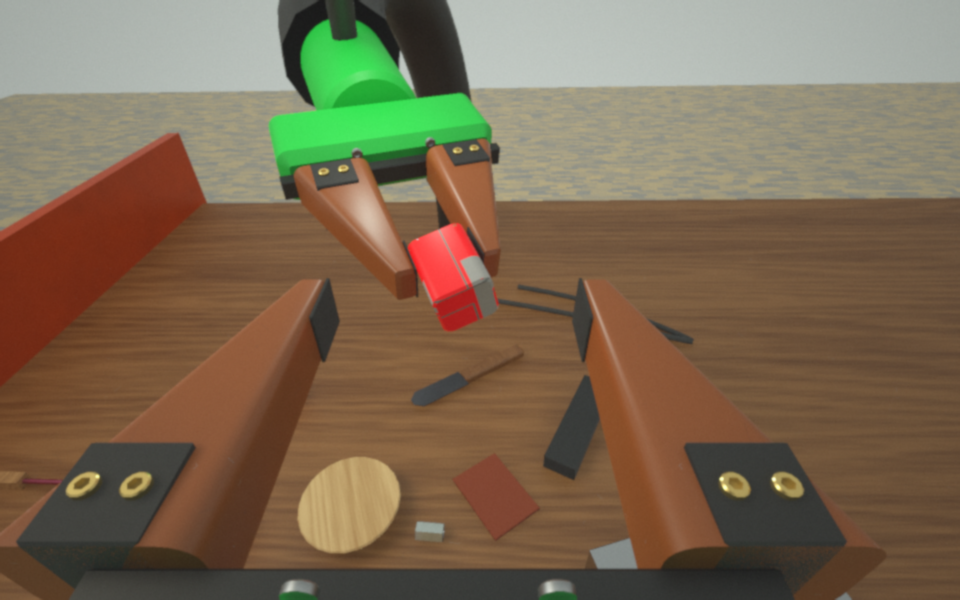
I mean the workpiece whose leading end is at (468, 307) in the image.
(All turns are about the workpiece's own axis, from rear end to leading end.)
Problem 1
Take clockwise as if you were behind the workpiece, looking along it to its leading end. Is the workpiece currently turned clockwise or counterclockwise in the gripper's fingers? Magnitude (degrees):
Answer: 16 degrees clockwise
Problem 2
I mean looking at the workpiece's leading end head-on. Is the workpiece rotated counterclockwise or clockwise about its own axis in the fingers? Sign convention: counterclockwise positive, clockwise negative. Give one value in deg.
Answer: 16
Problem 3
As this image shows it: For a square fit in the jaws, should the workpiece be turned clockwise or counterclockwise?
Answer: clockwise
